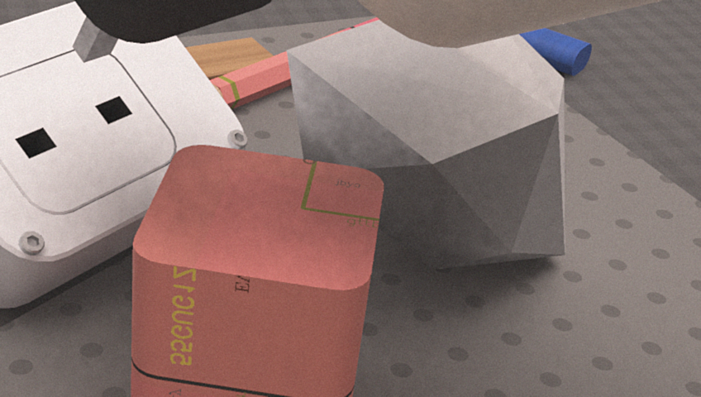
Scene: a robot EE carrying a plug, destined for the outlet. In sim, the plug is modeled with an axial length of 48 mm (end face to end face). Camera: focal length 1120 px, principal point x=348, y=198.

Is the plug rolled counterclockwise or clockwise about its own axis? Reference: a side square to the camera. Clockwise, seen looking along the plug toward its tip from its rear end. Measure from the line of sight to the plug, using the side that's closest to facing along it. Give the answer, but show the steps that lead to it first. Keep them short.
Across its tip, its midline runs from x=131, y=29 to x=142, y=45
Square to the camera, that would run from x=127, y=32 to x=145, y=42
So it's rolled about 35° clockwise
=> Clockwise
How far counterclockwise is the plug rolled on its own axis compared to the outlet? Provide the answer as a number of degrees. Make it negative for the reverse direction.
-4
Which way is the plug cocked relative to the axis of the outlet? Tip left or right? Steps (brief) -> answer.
Tip at x=136, y=37
10 mm back along its center line: x=153, y=5
If it were straight, that would be at x=158, y=7
The difference has a component of 4.9 px left
At about 5.42 px/mm, that's 4.9 / 5.42 = 0.9 mm
Its rear end leans asin(0.9 / 10) = 5° that way, so its tip points right
=> Right
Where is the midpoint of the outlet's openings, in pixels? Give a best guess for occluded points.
x=76, y=125
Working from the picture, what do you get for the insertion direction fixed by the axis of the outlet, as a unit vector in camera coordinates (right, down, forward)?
[-0.54, 0.47, 0.69]
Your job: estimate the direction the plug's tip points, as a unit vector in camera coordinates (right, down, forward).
[-0.46, 0.50, 0.73]
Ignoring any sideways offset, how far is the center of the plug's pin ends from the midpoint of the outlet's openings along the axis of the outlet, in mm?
32.7 mm
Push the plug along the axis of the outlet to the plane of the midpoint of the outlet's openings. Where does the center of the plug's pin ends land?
x=74, y=124
